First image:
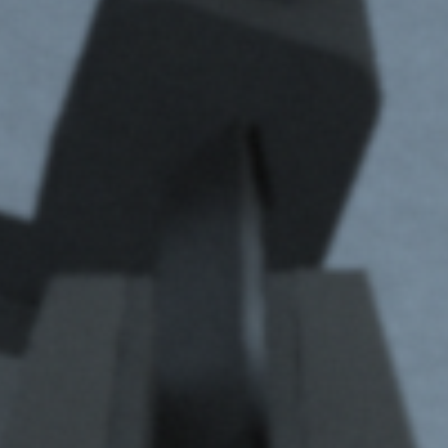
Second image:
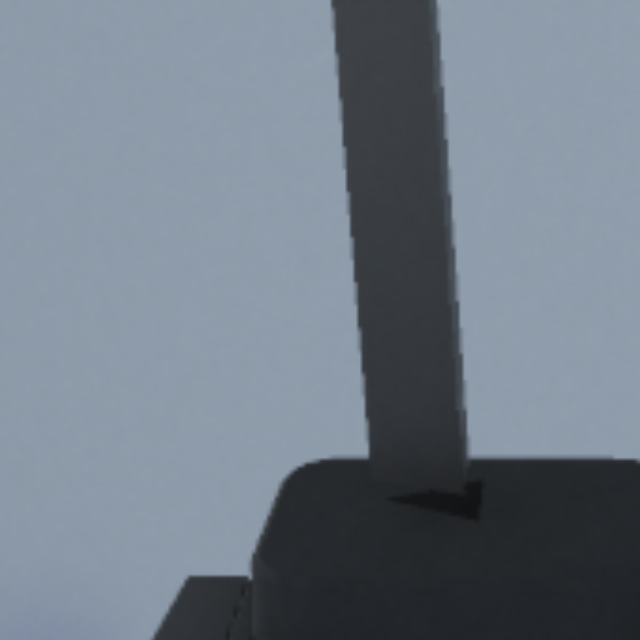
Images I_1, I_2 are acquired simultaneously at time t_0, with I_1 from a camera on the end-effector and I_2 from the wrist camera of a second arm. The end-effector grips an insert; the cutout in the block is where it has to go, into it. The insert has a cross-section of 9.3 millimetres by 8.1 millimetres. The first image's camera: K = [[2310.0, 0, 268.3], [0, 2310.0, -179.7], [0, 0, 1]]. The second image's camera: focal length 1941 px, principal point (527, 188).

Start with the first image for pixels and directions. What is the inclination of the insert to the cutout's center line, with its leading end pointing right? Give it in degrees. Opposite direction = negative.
0
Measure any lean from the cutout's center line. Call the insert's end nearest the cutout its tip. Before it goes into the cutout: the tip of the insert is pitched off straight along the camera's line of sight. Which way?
Away from the lens
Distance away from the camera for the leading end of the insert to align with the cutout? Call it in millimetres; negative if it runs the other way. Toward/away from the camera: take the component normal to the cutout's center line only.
1.6
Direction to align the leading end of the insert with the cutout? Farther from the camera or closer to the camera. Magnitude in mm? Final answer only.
1.6 mm farther
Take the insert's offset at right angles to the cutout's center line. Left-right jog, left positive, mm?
-1.6 mm
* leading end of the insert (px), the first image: (221, 167)
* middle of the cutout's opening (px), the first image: (238, 172)
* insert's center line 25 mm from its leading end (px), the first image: (221, 258)
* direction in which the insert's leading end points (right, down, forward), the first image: [-0.02, -0.16, 0.99]
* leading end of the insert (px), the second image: (434, 476)
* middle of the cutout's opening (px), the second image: (448, 499)
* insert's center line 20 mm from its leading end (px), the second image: (417, 245)
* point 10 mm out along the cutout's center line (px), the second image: (447, 387)
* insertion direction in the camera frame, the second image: [0.00, 0.98, 0.21]
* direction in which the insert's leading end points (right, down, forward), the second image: [0.06, 0.97, 0.22]
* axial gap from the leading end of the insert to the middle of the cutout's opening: 2.9 mm
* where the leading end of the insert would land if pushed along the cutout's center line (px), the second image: (435, 508)
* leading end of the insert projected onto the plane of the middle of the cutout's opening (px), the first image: (222, 156)
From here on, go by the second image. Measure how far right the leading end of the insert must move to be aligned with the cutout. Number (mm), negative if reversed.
1.2
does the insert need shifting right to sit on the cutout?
yes
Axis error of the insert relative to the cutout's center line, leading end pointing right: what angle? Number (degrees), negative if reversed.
3
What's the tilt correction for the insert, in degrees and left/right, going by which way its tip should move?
3° left
